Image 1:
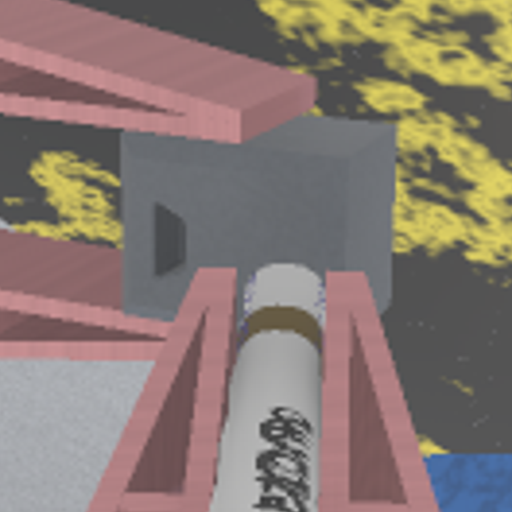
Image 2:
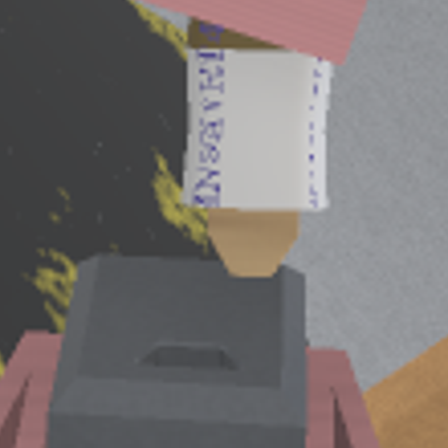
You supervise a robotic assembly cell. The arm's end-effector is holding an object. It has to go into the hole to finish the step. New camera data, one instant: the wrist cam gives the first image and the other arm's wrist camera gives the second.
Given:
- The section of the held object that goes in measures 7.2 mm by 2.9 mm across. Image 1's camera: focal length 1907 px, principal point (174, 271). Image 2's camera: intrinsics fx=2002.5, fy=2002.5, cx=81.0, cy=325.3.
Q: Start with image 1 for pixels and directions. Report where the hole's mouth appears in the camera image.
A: (169, 243)
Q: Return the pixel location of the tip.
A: (286, 304)
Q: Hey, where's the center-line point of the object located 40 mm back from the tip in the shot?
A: (270, 473)
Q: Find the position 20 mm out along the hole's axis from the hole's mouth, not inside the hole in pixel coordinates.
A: (71, 305)
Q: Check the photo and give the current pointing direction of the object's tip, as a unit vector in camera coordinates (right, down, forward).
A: [0.09, -0.29, 0.95]
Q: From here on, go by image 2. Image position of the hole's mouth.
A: (189, 354)
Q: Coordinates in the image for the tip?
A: (251, 275)
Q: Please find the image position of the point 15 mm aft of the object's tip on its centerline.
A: (258, 83)
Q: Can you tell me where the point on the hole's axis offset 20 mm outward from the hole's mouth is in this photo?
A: (200, 103)
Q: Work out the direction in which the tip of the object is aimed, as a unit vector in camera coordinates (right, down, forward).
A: [-0.02, 0.99, 0.17]
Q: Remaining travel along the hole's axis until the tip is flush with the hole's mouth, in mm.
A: 0.4 mm
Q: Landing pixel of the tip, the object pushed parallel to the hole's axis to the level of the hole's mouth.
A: (250, 279)
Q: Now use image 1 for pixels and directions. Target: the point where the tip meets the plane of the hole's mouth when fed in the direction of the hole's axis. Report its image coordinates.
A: (287, 303)
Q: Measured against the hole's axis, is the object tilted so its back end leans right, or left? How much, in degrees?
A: right, 20°
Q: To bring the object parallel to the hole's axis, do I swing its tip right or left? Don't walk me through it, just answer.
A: right
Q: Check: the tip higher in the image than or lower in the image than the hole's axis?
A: lower
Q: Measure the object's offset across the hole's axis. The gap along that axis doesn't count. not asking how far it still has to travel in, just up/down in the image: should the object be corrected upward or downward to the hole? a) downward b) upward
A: b
